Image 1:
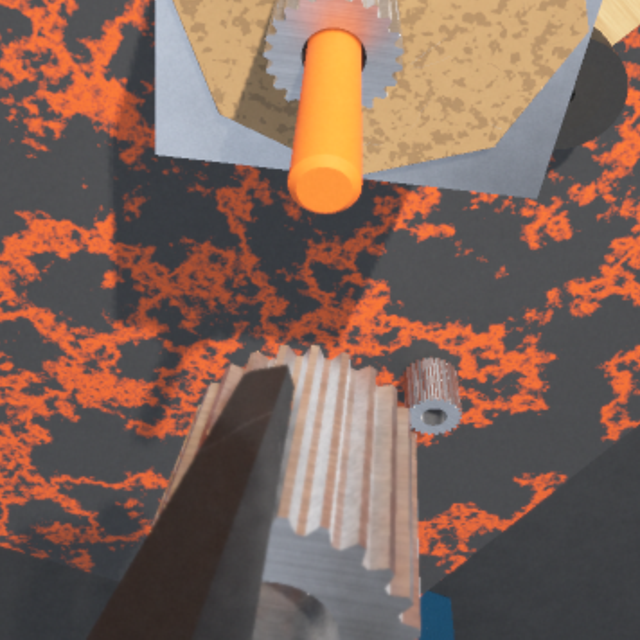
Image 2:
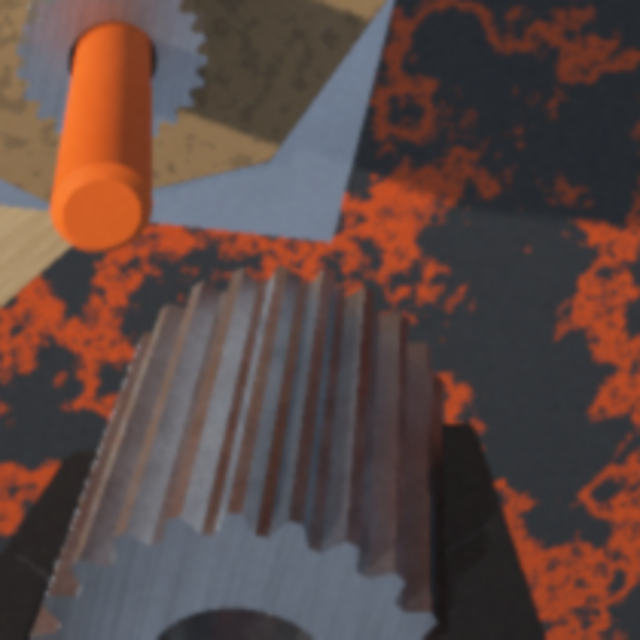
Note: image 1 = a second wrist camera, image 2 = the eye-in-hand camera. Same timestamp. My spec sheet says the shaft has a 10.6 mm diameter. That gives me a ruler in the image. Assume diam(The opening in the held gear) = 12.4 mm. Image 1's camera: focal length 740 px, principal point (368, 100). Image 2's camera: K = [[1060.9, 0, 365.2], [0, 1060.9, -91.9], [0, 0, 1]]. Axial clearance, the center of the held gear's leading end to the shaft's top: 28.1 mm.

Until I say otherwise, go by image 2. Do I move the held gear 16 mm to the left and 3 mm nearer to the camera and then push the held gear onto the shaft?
Not yet. Swing the held gear's back end 14° to the right, pivoting on its leading end. Then make that move, and slide it straight on.
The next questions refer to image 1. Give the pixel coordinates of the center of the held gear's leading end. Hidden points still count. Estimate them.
(304, 440)
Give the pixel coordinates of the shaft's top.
(324, 190)
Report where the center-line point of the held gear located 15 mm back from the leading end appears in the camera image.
(285, 549)
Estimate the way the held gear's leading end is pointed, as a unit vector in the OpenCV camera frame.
[0.04, -0.28, 0.96]
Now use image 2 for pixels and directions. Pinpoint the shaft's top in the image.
(101, 214)
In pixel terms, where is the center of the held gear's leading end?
(285, 403)
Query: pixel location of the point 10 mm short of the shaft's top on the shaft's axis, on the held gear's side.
(97, 268)
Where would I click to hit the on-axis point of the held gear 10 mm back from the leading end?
(270, 501)
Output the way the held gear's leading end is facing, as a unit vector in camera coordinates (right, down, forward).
[0.04, -0.28, 0.96]
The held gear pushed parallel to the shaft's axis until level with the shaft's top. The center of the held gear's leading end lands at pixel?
(253, 224)
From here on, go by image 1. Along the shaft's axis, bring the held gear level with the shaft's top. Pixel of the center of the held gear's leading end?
(316, 274)
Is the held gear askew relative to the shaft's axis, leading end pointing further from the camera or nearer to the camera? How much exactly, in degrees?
13° further
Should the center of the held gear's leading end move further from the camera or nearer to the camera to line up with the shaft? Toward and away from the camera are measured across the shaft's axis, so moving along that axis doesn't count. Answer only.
Nearer
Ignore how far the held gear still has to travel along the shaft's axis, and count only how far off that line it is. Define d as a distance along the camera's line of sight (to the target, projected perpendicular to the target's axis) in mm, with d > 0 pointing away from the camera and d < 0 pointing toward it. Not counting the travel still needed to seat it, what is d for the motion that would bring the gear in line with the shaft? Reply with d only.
-16
